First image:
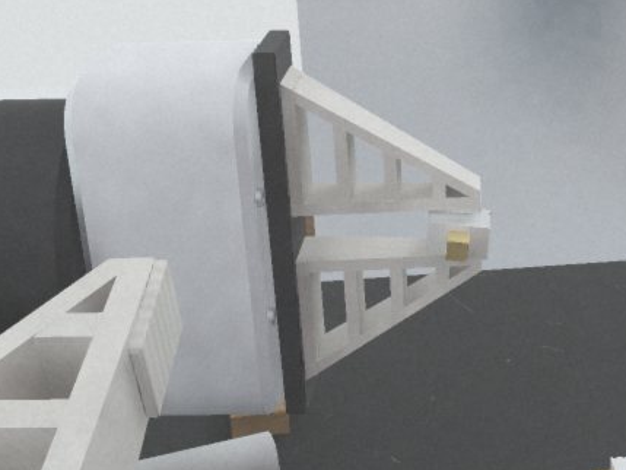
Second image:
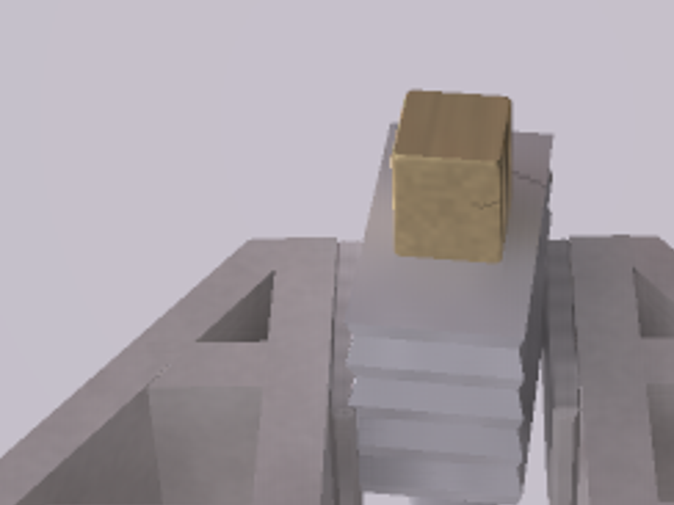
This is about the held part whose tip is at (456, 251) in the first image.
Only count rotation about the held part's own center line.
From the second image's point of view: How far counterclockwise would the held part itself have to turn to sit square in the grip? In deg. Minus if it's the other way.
7
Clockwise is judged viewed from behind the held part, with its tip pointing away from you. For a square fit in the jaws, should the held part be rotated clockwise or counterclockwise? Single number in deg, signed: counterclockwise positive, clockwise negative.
-7
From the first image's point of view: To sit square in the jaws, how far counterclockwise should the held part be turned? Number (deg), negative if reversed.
7
